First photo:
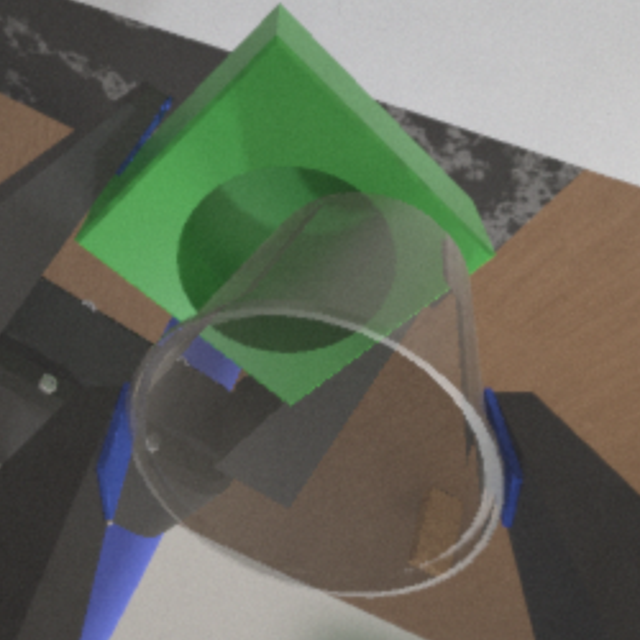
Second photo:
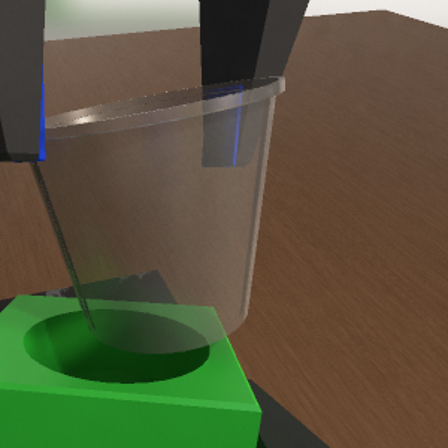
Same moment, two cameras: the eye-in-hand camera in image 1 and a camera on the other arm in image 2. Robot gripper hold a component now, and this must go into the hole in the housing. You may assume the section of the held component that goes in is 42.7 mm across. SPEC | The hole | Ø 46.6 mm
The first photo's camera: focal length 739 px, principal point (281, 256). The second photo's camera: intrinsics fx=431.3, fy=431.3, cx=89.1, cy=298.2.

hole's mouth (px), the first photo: (286, 266)
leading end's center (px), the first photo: (364, 286)
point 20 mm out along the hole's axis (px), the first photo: (284, 322)
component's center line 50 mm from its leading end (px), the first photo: (304, 462)
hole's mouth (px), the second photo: (115, 338)
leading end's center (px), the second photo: (164, 308)
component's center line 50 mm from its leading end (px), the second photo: (141, 109)
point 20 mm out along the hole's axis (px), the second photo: (119, 261)
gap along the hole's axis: 5.5 mm
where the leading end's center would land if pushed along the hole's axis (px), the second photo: (162, 327)
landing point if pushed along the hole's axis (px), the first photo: (362, 271)
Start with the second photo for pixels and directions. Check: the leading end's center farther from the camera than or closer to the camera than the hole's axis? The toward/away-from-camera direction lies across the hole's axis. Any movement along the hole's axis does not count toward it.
farther
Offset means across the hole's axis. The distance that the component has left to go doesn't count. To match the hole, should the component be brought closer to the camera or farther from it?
Closer
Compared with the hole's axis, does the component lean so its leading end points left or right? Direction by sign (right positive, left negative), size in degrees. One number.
10
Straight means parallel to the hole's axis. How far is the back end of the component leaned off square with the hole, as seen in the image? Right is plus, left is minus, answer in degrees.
-10°
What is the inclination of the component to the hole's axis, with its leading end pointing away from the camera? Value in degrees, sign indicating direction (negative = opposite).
11
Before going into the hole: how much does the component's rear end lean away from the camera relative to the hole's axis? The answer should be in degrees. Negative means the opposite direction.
-11
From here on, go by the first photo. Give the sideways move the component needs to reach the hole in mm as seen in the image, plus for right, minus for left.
-16.0 mm
